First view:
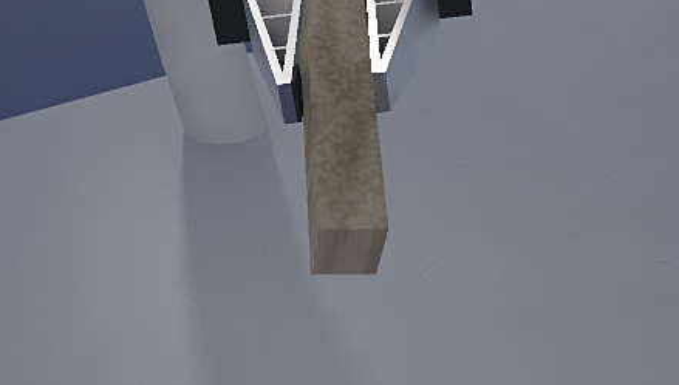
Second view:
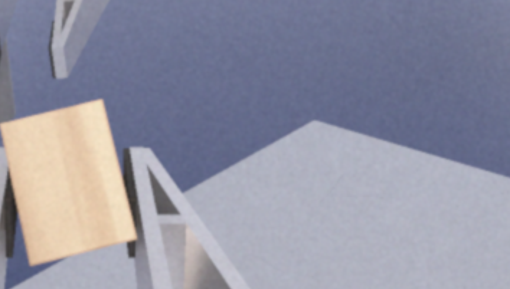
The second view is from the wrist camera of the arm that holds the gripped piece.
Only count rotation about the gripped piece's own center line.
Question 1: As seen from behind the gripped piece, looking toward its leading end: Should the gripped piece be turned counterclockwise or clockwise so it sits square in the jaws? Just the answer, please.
clockwise
